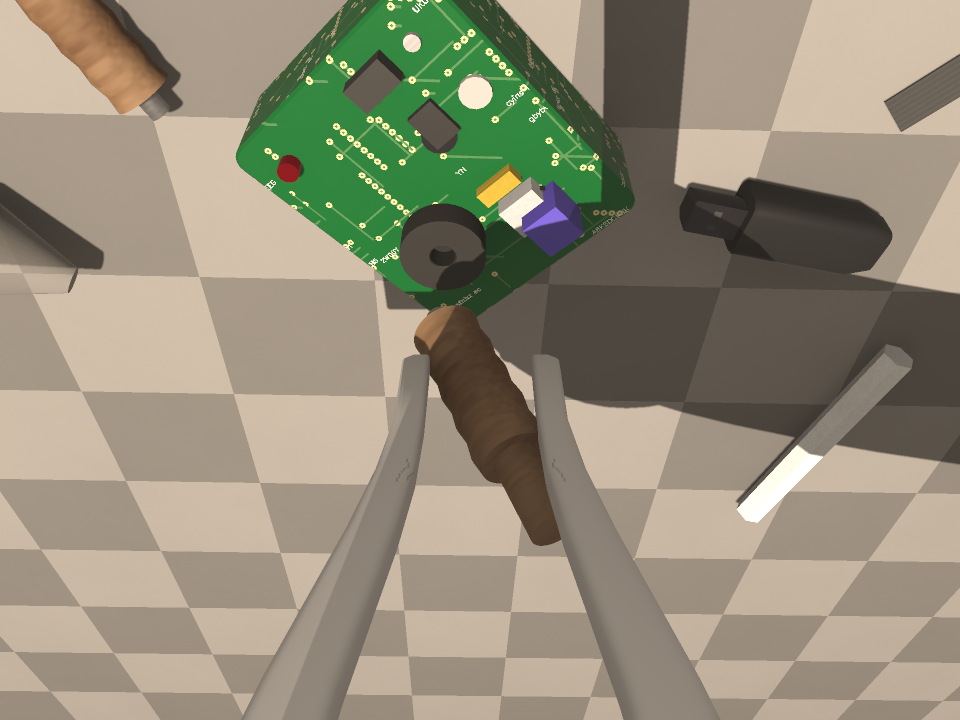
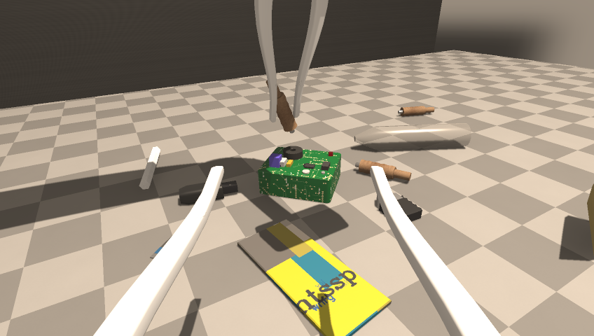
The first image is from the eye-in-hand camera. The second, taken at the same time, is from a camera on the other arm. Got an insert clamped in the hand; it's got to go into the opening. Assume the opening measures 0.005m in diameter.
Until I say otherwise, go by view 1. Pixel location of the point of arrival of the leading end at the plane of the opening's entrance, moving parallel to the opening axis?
[440, 260]
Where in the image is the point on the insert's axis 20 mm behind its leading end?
[477, 389]
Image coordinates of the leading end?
[437, 315]
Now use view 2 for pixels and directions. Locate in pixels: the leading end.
[292, 131]
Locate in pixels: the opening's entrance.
[292, 149]
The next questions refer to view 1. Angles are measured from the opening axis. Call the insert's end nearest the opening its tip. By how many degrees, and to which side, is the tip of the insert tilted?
22° to the left
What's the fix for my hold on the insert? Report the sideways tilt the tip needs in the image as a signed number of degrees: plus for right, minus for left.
22°
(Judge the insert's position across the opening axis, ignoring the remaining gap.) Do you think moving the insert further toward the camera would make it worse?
No
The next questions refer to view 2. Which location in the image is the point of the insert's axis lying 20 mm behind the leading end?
[284, 112]
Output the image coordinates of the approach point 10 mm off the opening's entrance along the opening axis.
[292, 139]
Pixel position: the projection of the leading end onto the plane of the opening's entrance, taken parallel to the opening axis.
[292, 149]
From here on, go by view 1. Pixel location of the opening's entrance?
[442, 257]
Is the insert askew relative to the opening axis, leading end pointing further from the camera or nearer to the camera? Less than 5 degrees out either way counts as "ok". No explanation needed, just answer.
ok
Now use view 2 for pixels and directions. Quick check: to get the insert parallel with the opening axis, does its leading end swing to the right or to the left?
Left
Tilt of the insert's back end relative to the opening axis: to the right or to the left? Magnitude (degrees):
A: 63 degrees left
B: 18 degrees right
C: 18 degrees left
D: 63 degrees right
C
